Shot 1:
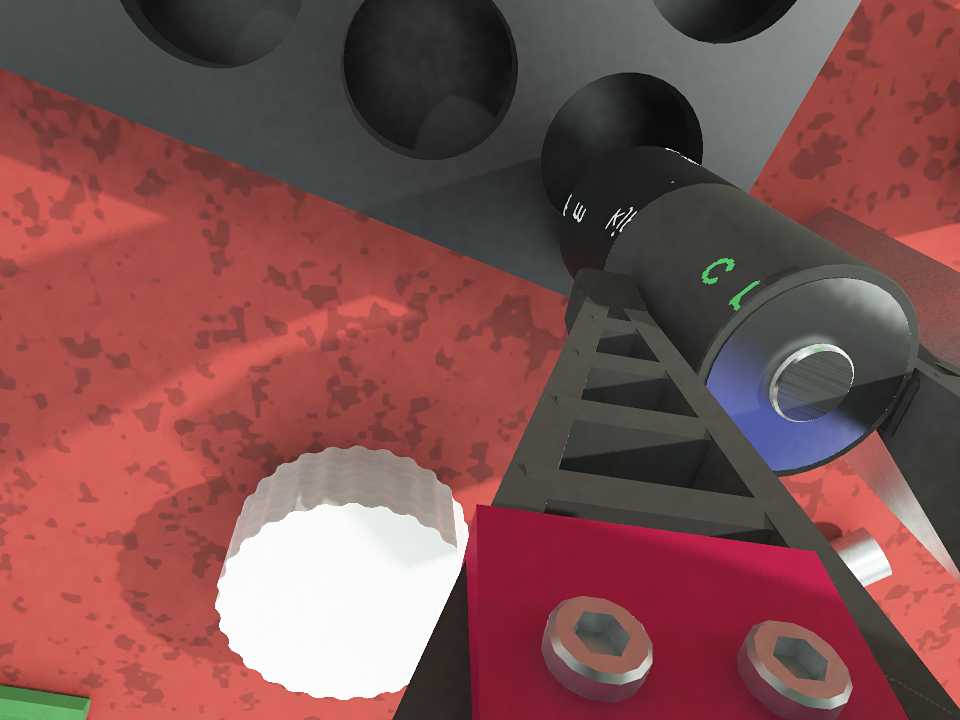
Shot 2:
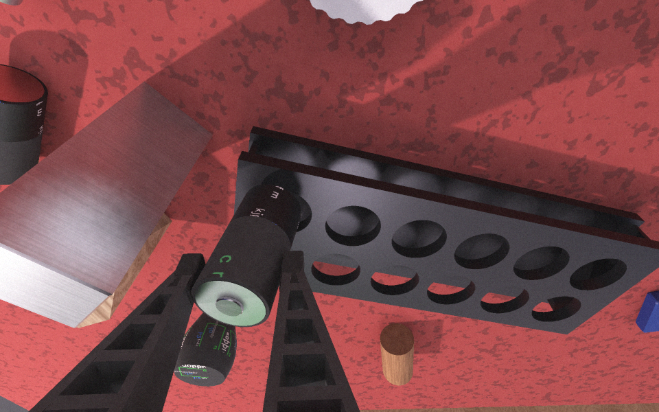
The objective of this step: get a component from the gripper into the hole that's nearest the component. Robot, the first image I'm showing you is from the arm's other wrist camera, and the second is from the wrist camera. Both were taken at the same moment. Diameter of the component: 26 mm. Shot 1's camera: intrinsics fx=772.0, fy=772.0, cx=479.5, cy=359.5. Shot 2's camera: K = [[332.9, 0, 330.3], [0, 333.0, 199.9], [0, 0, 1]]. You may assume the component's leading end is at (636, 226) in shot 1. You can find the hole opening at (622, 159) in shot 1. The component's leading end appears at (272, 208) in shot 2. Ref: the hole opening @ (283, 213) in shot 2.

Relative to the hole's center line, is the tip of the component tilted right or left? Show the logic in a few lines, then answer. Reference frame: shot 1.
Tip at (636, 226)
50 mm back along its center line: (808, 380)
If it were straight, that would be at (768, 361)
The difference has a component of 45.6 px right
At about 9.22 px/mm, that's 45.6 / 9.22 = 4.9 mm
Its back end leans asin(4.9 / 50) = 6° that way, so its tip points left
So: Left
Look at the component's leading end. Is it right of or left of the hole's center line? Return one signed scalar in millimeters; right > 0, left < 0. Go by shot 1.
+1.2
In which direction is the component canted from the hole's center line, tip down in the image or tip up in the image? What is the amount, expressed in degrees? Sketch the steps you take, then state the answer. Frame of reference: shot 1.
Tip at (636, 226)
50 mm back along its center line: (808, 380)
If it were straight, that would be at (768, 361)
The difference has a component of 23.1 px down in the image
At about 8.71 px/mm, that's 23.1 / 8.71 = 2.7 mm
Its back end leans asin(2.7 / 50) = 3° that way, so its tip points up in the image
So: 3 degrees up
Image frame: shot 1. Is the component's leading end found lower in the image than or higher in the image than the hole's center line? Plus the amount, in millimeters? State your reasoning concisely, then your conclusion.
Tip at (636, 226), hole at (622, 159)
Gap along the axis ≈ 6.7 mm
Pushed straight in, it lands at (625, 215)
Its miss has a component of 55.9 px down in the image
Scale that way ≈ 6.01 px/mm
Offset = 55.9 / 6.01 = 9.3 mm
So: 9.3 mm lower
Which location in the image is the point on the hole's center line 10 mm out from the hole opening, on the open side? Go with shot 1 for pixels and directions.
(639, 173)
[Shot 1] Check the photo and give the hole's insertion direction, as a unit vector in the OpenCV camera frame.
[-0.09, -0.43, 0.90]
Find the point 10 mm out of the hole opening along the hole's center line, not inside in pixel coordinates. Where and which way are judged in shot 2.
(280, 228)
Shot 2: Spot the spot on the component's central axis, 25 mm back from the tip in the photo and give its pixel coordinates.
(254, 248)
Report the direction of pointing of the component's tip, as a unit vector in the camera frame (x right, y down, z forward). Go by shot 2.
[0.14, -0.60, 0.79]
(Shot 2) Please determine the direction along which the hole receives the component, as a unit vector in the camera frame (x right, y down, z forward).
[0.03, -0.63, 0.77]
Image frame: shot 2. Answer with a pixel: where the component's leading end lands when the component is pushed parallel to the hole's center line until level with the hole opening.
(275, 198)
